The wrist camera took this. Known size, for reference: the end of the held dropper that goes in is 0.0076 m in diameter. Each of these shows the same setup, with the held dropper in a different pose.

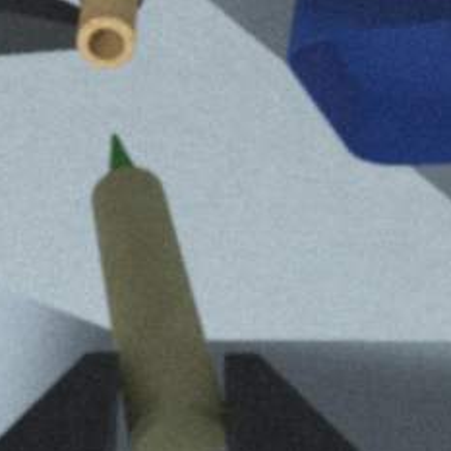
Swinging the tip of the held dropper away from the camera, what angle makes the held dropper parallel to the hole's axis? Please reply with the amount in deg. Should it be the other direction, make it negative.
-8
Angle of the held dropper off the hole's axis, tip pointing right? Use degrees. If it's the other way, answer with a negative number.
-8
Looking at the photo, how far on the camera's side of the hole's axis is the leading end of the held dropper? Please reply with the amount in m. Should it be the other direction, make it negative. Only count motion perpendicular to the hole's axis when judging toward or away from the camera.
-0.0051
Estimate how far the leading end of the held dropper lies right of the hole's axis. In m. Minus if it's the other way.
0.0032
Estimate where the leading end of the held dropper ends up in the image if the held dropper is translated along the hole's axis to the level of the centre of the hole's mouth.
(119, 66)

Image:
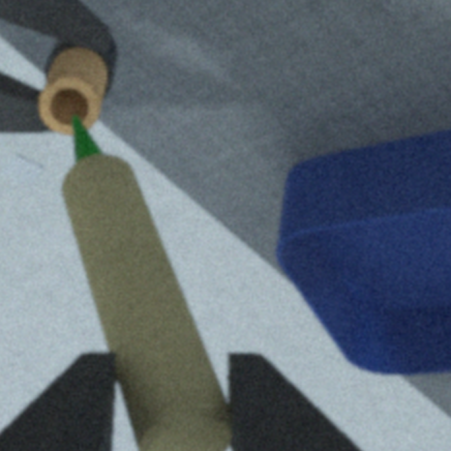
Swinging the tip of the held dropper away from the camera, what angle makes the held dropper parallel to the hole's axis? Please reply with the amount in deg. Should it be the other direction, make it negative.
9
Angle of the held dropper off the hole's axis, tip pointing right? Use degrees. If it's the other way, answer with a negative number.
-19
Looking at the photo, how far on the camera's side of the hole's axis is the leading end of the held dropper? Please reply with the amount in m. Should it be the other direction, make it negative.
0.0017
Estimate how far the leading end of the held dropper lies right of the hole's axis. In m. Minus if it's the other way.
0.0017
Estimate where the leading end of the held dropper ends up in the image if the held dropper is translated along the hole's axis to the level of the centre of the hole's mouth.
(79, 101)

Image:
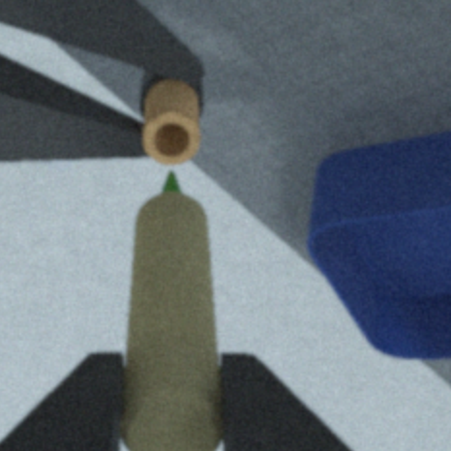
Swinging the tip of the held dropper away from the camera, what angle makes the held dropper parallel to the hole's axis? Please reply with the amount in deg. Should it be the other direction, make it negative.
0
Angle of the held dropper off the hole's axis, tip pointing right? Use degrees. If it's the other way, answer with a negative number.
0
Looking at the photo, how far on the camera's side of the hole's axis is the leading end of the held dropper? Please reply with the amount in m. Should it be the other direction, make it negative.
0.0000
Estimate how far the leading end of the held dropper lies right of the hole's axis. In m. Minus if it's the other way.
0.0000
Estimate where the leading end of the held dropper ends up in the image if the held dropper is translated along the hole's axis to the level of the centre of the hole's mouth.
(171, 140)

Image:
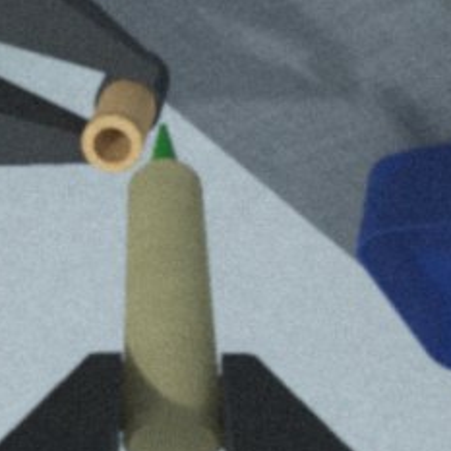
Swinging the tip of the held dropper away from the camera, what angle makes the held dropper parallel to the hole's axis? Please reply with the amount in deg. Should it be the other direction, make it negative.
6
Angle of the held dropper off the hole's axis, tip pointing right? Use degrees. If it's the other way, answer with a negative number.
-10
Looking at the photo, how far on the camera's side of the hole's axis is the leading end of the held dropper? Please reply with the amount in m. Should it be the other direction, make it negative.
0.0086
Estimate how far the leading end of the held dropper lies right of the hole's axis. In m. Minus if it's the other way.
0.0082
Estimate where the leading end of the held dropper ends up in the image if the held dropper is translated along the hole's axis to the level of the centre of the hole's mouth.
(164, 121)

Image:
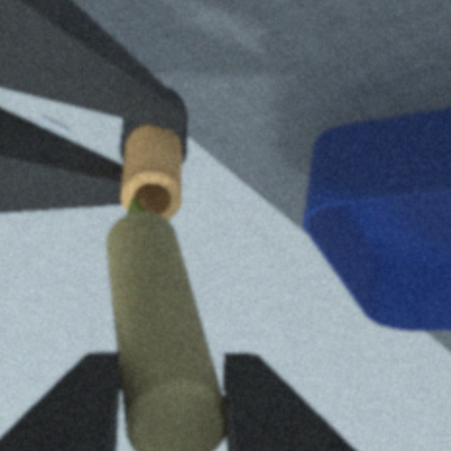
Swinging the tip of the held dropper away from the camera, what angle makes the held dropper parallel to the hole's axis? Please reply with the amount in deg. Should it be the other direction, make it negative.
-10
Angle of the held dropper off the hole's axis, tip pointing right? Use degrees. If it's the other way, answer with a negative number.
-6
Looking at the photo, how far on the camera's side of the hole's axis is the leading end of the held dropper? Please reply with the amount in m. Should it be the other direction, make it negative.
-0.0003
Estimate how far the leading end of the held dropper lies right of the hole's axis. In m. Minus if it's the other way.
-0.0037
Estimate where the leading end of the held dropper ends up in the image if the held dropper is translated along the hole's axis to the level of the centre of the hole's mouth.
(133, 199)

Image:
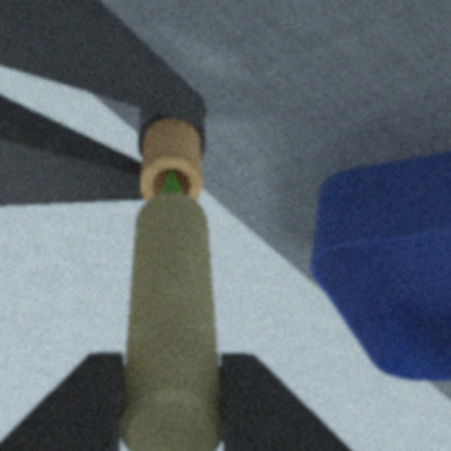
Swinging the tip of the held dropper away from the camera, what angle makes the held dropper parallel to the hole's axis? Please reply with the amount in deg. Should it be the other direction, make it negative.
0
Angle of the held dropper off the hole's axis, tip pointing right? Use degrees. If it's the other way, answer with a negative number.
0
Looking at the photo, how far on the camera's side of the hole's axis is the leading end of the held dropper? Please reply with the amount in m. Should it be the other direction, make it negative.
0.0025
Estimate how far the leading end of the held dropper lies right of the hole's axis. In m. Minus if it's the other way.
0.0000
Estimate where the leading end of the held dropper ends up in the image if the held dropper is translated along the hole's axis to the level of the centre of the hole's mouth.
(171, 174)
